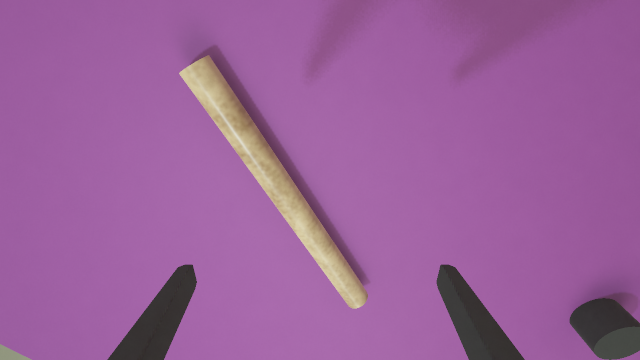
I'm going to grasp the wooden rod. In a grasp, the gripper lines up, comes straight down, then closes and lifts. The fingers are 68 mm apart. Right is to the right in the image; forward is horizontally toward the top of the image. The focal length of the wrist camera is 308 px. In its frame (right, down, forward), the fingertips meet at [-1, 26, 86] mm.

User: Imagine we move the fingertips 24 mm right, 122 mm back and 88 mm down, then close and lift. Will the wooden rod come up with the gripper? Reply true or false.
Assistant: false

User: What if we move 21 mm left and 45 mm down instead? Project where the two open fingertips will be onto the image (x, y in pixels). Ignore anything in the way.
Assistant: [183, 192] and [349, 192]

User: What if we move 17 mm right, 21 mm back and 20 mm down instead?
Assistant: [271, 274] and [455, 274]
